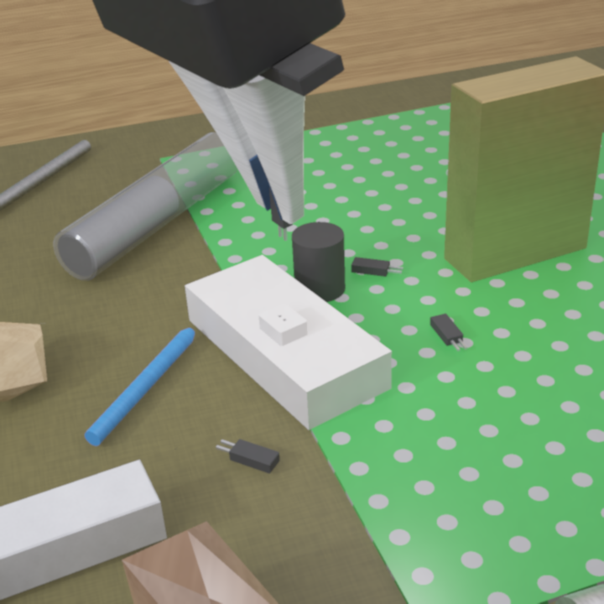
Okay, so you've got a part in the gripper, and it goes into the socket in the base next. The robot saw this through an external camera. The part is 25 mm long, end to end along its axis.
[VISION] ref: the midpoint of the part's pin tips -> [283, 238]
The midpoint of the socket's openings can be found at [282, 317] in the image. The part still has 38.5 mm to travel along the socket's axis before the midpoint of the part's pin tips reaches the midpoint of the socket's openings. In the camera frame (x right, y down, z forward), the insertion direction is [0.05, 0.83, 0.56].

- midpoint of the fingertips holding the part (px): [280, 210]
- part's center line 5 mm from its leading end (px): [282, 227]
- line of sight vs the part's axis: 56°
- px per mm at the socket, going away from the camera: 1.4
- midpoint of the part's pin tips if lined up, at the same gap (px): [276, 238]
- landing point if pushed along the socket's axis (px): [288, 316]
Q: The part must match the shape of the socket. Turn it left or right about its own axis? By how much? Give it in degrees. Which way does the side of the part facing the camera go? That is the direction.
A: Can't tell exactly from this view: probably between 16° left and 22° right. I'd look again from closer, or from another side.
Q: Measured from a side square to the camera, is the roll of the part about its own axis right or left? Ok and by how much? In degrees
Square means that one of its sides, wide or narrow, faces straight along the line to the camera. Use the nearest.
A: Can't tell exactly from this view: probably between 9° right and 47° right. A closer look or another angle would help.
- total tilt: 4°
